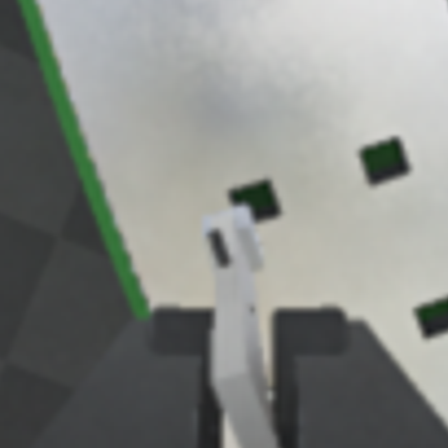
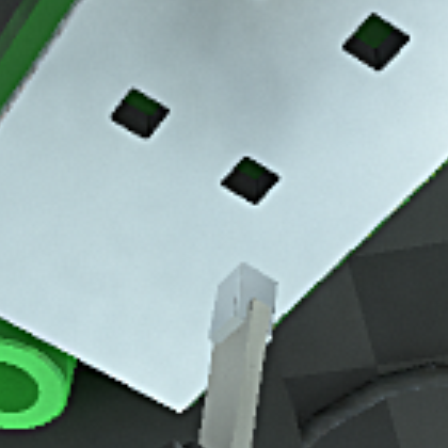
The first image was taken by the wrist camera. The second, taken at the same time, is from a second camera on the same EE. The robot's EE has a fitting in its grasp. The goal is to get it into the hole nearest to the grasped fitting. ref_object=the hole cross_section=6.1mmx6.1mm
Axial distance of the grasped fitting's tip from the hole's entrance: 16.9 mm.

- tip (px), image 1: (230, 230)
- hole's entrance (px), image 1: (254, 203)
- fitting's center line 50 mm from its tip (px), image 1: (246, 410)
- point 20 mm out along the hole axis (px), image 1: (259, 257)
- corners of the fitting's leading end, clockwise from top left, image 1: (200, 216), (246, 203), (260, 244), (215, 257)
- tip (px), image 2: (247, 283)
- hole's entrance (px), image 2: (250, 180)
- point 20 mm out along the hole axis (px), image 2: (246, 275)
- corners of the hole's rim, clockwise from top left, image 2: (245, 155), (281, 177), (255, 205), (220, 184)
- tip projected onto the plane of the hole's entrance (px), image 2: (251, 204)
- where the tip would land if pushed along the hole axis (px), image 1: (230, 188)

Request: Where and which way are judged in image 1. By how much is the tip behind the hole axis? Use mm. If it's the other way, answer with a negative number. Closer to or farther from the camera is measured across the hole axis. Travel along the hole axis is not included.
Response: -2

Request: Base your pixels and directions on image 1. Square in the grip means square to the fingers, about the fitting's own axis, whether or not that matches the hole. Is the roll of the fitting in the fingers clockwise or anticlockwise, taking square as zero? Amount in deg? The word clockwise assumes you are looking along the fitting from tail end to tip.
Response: anticlockwise, 17 degrees

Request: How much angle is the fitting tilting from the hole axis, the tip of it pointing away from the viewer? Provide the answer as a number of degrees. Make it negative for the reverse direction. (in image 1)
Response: +4

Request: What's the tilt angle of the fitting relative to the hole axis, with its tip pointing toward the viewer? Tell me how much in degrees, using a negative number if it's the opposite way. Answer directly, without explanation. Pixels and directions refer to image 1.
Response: -4

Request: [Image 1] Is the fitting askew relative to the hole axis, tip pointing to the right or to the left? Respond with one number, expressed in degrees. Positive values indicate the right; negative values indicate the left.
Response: -1

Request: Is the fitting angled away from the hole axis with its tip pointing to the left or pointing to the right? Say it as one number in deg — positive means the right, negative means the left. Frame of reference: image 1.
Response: -1

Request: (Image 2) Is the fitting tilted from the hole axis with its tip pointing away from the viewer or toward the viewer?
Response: toward

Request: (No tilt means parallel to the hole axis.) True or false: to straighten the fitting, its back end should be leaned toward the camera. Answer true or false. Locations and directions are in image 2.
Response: true
